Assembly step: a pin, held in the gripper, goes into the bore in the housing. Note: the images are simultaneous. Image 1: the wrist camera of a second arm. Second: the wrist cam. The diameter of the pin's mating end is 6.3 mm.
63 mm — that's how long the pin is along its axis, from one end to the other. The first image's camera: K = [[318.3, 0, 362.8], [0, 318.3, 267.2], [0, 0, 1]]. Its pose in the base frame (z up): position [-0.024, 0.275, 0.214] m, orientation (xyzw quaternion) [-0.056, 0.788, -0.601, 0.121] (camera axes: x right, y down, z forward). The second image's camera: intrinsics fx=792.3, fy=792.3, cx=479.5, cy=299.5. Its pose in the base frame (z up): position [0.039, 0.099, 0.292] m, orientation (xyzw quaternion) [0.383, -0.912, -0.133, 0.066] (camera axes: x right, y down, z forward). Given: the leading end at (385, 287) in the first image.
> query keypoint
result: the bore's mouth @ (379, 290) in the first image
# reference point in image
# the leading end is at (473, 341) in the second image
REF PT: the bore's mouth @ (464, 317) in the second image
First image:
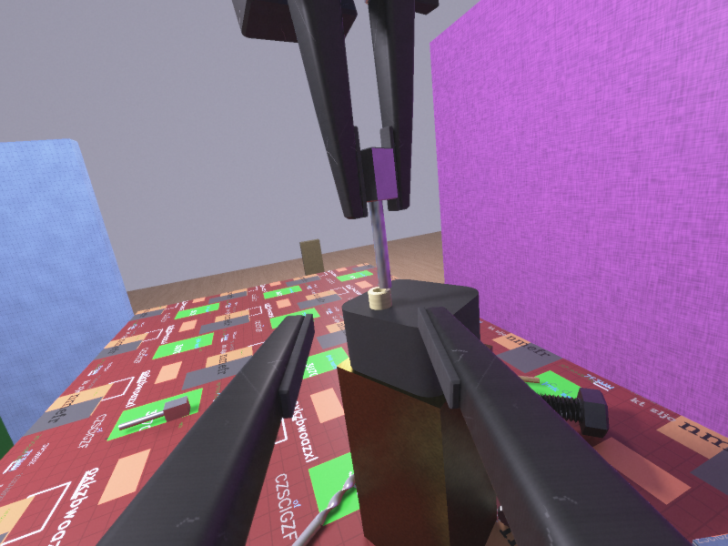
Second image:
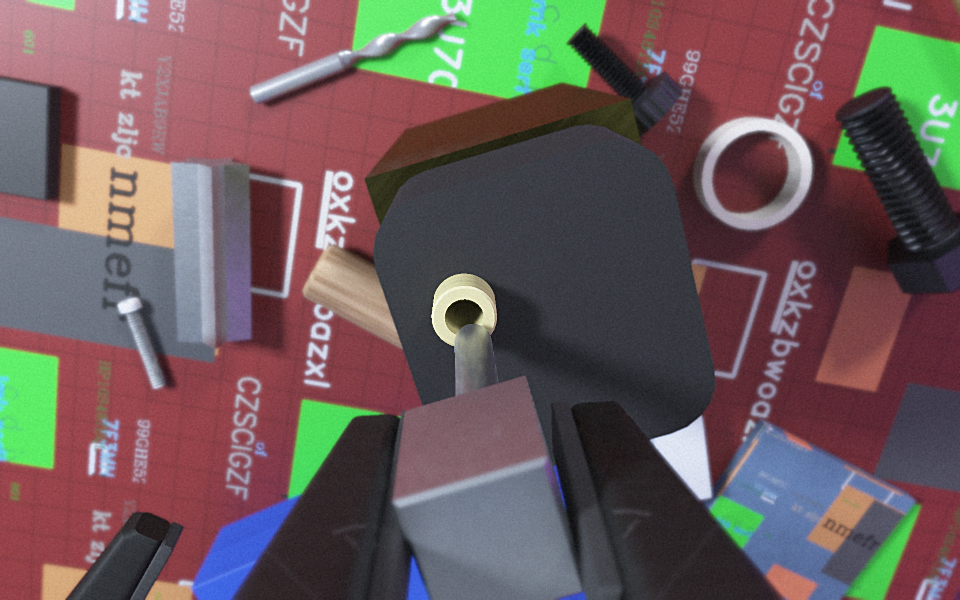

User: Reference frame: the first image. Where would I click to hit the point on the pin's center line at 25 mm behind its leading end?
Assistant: (379, 235)
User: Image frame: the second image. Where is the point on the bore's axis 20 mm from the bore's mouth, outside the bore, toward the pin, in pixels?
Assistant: (464, 360)
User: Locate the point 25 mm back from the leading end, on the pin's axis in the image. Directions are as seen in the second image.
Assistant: (478, 396)
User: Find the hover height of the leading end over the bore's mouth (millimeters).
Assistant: 1.9
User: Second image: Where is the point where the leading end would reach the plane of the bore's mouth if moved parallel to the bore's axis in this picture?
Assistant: (472, 337)
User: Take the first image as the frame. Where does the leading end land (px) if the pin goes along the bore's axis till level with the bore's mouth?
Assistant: (385, 290)
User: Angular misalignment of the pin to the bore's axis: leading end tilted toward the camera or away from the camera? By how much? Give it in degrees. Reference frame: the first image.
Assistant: 2 degrees toward
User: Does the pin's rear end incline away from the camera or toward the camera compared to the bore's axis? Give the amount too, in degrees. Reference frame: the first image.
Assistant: 2 degrees away
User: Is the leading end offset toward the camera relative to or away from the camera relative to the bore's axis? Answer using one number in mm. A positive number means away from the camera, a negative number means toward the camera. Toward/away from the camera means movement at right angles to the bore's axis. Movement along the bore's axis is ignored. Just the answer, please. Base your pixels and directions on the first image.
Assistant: -2.2
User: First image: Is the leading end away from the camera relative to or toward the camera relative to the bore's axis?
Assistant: Toward
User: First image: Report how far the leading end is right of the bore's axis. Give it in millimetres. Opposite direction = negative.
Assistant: 3.2
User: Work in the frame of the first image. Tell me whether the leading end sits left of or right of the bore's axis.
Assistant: Right
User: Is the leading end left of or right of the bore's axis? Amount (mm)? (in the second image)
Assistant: 1.4 mm right
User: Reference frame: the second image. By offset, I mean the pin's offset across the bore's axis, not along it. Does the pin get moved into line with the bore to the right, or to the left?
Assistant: left
